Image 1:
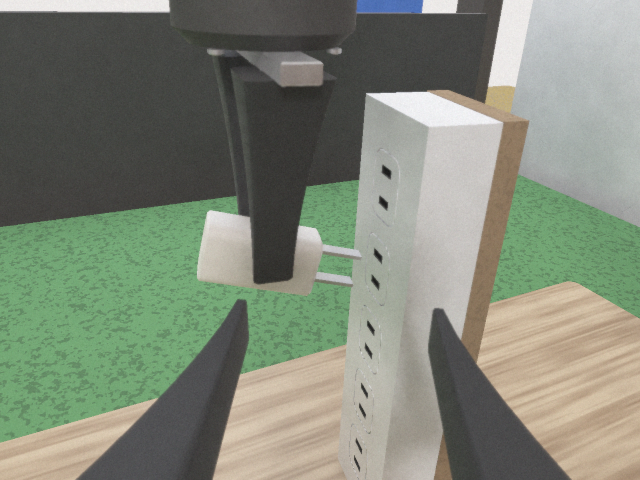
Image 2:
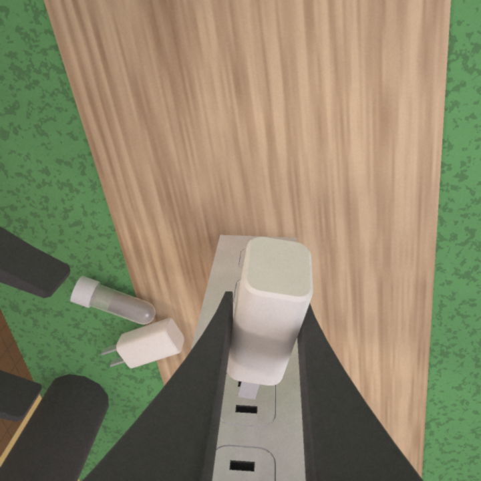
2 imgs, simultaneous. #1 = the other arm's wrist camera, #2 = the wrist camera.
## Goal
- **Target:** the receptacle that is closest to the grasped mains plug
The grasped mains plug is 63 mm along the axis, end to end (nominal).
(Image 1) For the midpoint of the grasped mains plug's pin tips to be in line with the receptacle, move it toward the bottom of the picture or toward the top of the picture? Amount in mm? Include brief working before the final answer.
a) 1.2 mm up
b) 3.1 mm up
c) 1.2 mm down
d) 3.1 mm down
Leading end at (356, 268), receptacle at (376, 269)
Gap along the axis ≈ 9.2 mm
Pushed straight in, it lands at (376, 266)
Its miss has a component of 2.9 px toward the top of the picture
Scale that way ≈ 2.41 px/mm
Offset = 2.9 / 2.41 = 1.2 mm
Final answer: c

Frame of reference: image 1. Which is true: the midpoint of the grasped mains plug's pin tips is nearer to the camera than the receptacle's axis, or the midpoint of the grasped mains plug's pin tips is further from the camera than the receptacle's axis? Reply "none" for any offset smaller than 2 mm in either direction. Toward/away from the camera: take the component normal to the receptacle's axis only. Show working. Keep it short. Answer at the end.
Image 1: leading end at (356, 268), receptacle at (376, 269)
Image 2: leading end at (247, 381), receptacle at (247, 396)
Let g be the gap along the axis, d the offset away from image 1's camera, and s the offset downward in image 1
s ≈ -1.2 mm
In image 1 it looks 8.3 mm out along the axis: 0.92 g + 0.39 d = 8.3
In image 2 it looks 0.1 mm across the axis (right is positive): 0.87 d - 0.49 s = 0.1
Solving: g = 9.3 mm, d = -0.6 mm
Final answer: none

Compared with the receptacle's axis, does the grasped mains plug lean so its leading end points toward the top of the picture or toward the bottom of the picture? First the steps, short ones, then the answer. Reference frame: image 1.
Leading end at (356, 268)
50 mm back along its center line: (235, 250)
If it were straight, that would be at (235, 284)
The difference has a component of 34.0 px toward the top of the picture
At about 2.58 px/mm, that's 34.0 / 2.58 = 13.2 mm
Its rear end leans asin(13.2 / 50) = 15° that way, so its leading end points toward the bottom of the picture
Final answer: Down
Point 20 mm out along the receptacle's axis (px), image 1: (331, 275)
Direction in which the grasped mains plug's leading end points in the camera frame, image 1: [0.96, 0.16, 0.24]
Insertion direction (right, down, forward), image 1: [0.96, -0.10, 0.27]
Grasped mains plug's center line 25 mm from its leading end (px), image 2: (258, 342)
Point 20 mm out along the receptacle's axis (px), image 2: (248, 357)
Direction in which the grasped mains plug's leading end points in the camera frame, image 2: [-0.13, 0.75, 0.65]
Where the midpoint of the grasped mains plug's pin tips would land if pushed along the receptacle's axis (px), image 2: (247, 398)
